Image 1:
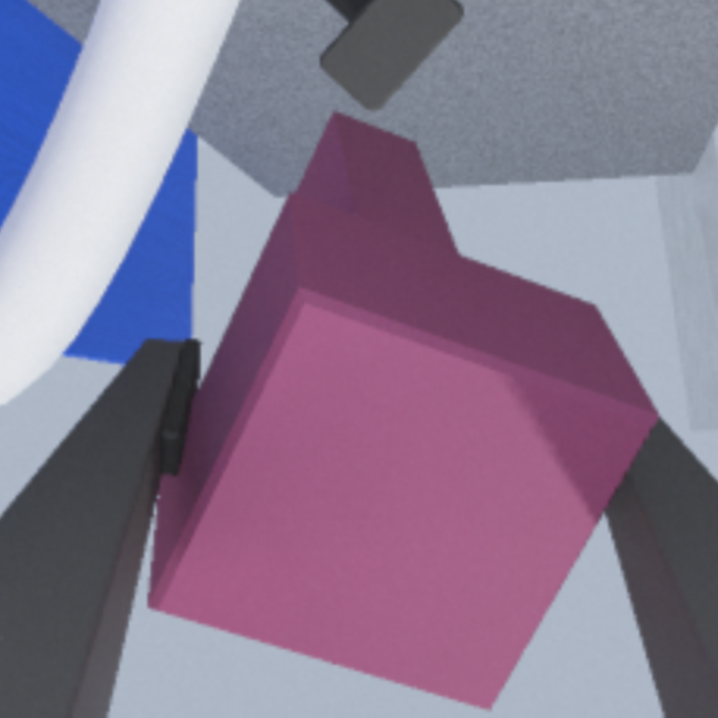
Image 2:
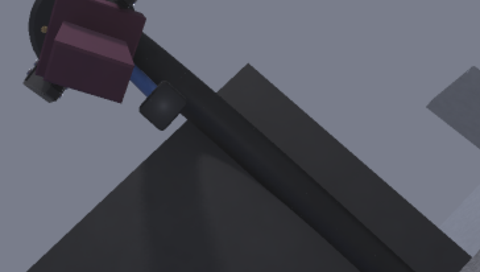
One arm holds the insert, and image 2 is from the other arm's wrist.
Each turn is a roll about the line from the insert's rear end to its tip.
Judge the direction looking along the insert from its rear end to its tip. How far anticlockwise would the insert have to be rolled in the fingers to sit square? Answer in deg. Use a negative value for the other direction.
+21

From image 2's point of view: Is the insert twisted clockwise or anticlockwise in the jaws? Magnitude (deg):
anticlockwise, 21°

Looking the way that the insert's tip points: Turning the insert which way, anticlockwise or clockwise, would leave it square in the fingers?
anticlockwise
